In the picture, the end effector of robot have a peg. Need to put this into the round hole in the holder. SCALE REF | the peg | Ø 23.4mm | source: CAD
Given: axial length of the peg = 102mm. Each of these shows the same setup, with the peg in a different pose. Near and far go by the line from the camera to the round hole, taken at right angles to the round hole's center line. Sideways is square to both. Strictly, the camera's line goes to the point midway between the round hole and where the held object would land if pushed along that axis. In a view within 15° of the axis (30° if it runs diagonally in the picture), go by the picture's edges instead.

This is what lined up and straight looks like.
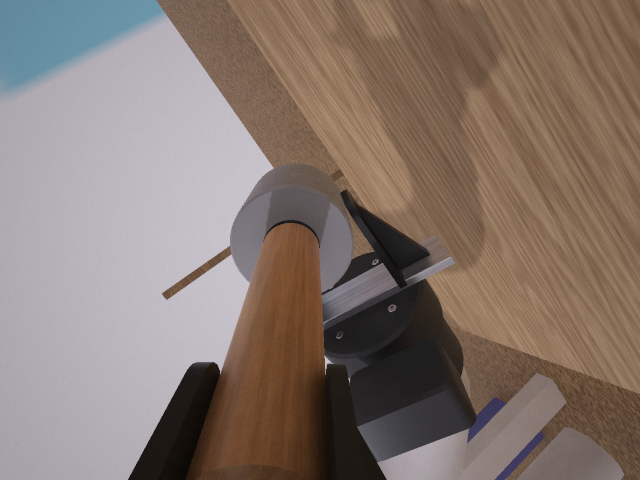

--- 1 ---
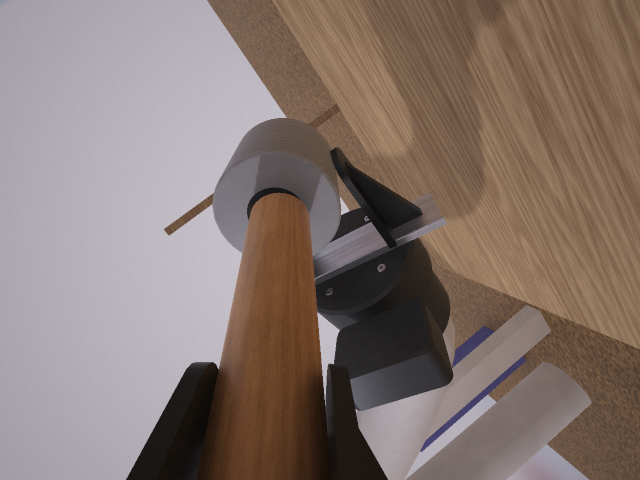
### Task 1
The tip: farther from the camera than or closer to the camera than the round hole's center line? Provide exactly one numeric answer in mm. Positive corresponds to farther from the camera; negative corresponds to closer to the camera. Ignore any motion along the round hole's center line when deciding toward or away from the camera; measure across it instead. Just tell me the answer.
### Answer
-1
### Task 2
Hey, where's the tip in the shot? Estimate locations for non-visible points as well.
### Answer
[280, 217]
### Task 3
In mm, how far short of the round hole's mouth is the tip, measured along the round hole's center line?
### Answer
3 mm

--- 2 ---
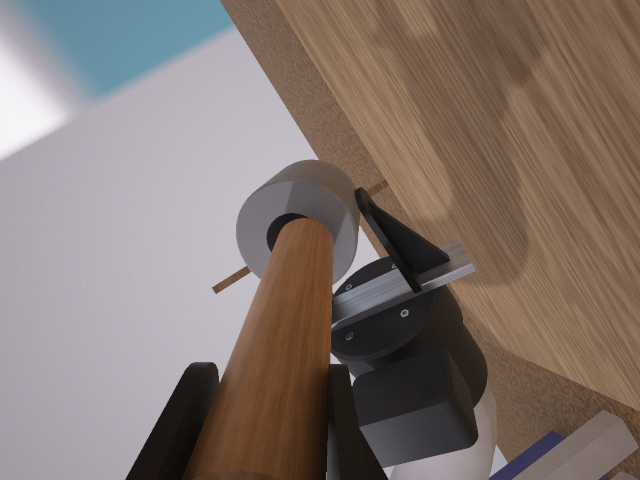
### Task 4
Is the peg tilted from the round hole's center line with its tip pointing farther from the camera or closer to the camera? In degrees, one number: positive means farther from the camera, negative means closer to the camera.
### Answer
-0.3
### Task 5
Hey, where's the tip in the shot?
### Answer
[305, 242]
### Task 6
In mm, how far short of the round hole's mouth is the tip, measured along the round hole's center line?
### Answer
2 mm

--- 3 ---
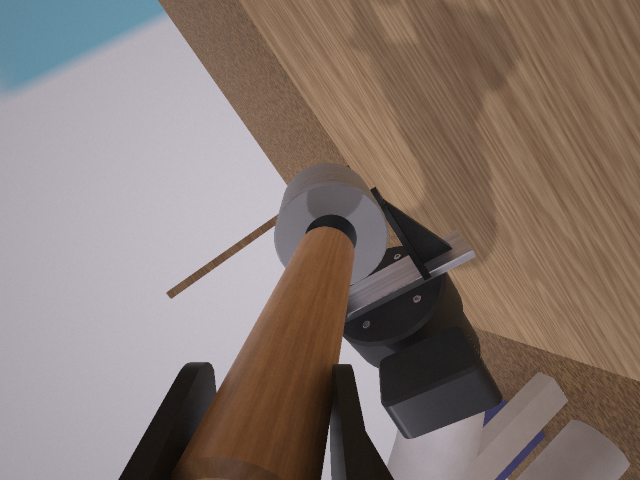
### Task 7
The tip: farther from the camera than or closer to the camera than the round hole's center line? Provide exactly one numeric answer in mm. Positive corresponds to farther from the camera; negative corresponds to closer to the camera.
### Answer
-1
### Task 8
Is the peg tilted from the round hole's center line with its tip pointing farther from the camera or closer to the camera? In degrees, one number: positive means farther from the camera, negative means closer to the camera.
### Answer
2.2
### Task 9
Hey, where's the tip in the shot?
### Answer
[326, 251]
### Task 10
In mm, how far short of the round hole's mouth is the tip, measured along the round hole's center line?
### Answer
14 mm

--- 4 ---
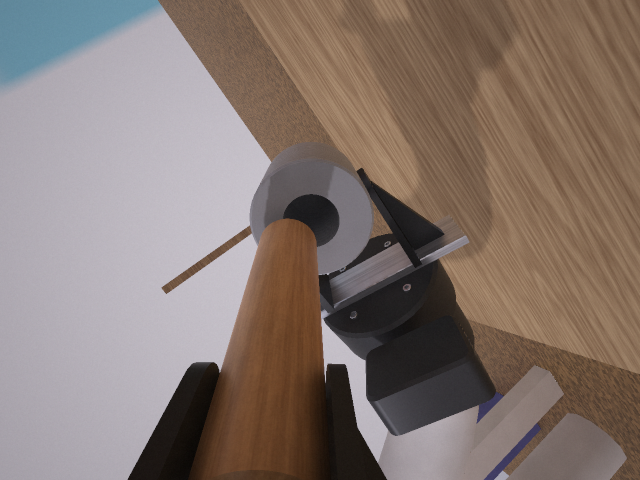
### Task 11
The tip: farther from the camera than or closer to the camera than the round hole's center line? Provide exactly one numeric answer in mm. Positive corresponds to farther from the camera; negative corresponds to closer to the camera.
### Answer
9
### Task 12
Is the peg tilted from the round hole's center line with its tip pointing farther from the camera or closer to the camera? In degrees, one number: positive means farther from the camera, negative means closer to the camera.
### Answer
-0.7
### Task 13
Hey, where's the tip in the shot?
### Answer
[288, 243]
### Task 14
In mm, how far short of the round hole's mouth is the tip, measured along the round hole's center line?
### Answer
5 mm

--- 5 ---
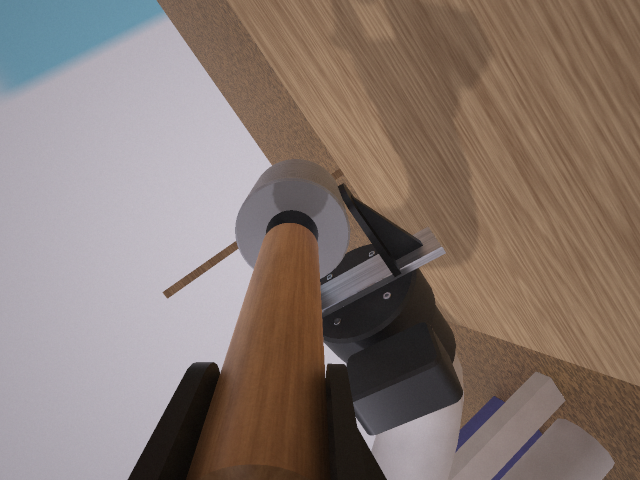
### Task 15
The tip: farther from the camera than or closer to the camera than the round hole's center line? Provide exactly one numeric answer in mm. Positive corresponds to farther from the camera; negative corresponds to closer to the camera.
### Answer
0
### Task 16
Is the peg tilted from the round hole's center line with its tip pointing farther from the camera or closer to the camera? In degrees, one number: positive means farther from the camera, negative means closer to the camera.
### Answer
0.0
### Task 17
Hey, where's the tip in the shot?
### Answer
[290, 247]
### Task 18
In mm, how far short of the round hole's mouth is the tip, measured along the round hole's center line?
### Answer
14 mm

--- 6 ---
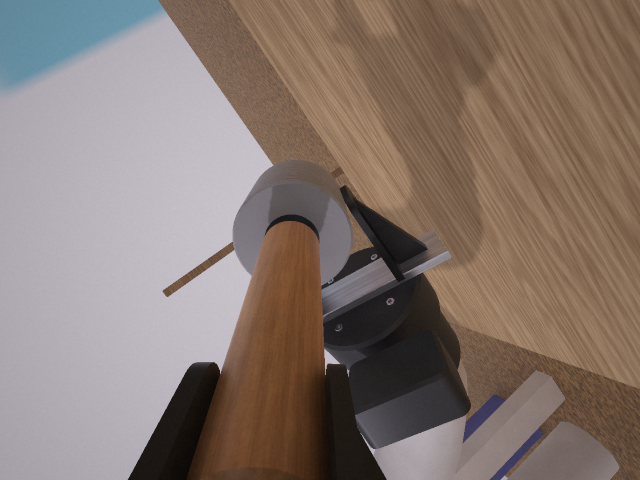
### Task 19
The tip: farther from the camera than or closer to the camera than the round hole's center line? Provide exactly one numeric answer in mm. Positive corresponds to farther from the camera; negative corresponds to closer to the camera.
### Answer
0
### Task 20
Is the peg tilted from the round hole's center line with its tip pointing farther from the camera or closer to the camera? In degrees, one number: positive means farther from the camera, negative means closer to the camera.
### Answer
-0.4
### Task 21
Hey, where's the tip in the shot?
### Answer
[291, 245]
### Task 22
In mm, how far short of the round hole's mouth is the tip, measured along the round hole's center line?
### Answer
6 mm

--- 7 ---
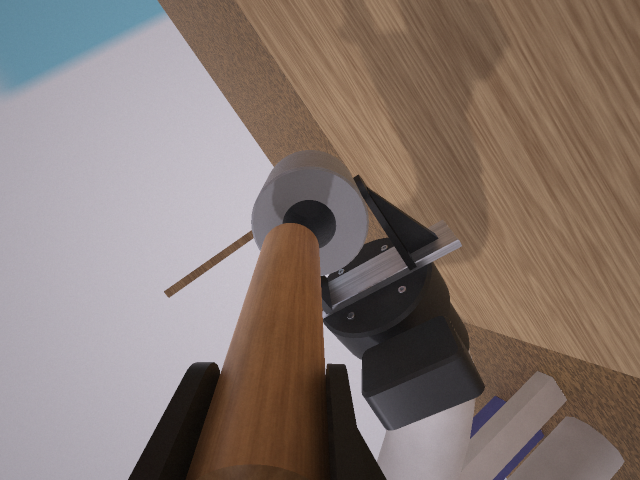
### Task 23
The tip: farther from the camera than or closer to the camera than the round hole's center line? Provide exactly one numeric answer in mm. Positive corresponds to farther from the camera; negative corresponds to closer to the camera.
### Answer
6
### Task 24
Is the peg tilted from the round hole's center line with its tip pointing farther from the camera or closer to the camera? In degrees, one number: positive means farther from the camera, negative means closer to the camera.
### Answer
0.0
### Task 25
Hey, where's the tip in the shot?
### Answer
[291, 247]
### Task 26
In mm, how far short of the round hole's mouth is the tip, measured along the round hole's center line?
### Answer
12 mm
